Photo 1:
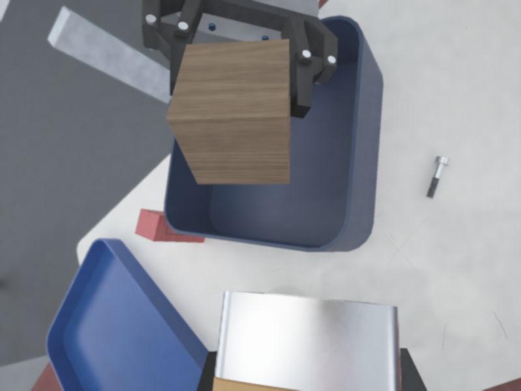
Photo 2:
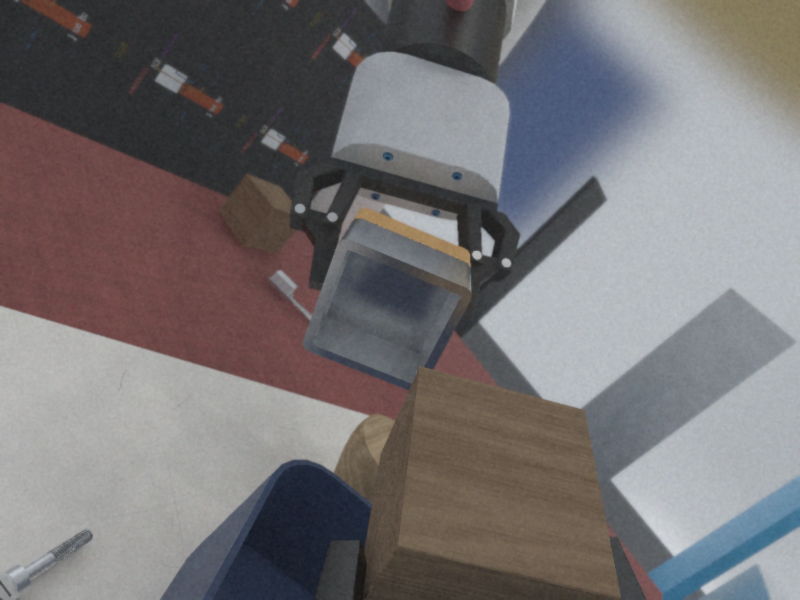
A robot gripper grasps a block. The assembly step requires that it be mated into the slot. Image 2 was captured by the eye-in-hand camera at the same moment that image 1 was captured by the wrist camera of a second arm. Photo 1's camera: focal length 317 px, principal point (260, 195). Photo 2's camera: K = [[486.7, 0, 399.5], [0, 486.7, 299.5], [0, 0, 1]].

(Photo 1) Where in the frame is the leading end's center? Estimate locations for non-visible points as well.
(235, 155)

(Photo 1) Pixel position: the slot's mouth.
(310, 297)

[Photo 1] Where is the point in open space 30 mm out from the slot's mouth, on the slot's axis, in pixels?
(313, 224)

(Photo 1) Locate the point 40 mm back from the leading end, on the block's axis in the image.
(242, 93)

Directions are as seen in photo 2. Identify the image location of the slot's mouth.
(383, 321)

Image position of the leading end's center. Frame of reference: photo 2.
(473, 432)

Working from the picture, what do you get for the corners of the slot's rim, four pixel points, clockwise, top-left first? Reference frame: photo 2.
(347, 249), (461, 296), (414, 384), (312, 344)

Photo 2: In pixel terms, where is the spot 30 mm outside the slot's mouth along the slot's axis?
(371, 362)

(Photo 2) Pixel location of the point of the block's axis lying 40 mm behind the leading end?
(471, 572)

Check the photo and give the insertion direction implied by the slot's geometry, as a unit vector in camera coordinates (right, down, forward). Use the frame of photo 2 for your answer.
[0.11, -0.46, 0.88]

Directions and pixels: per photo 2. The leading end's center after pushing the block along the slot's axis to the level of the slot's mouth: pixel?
(469, 334)

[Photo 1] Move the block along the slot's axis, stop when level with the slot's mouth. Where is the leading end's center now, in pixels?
(220, 289)

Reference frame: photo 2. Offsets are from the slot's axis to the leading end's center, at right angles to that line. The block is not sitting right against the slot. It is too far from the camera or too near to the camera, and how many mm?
Too far from the camera, by 1 mm.

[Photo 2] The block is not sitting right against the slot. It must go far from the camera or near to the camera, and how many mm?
Near to the camera, by 1 mm.

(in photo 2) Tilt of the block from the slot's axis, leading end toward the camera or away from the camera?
toward

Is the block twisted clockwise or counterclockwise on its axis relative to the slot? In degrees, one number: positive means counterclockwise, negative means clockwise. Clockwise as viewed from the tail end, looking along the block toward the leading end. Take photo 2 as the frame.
6

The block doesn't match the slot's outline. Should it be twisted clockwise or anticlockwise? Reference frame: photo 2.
clockwise

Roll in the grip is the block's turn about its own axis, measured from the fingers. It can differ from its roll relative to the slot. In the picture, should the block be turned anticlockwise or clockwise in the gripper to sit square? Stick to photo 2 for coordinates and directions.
anticlockwise

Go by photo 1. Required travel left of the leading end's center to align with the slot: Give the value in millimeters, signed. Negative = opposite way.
-36

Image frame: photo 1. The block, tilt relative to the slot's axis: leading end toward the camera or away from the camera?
toward

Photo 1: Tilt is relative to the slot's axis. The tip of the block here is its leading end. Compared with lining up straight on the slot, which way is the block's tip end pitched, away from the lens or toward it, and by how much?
Toward the lens, 14°
